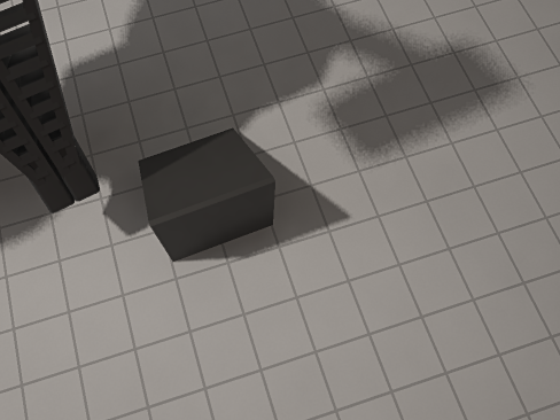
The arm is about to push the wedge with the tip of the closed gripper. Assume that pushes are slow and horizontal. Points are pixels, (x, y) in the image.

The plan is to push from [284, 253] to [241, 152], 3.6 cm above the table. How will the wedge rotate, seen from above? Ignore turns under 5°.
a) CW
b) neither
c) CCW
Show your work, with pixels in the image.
In the image, it goes mostly up.
The center of mass is at [206, 193]. Projected to the push's height, it's at [199, 170].
The push's line passes right of the center of mass.
Pushing up, right of the center of mass, turns it counterclockwise.
Answer: c
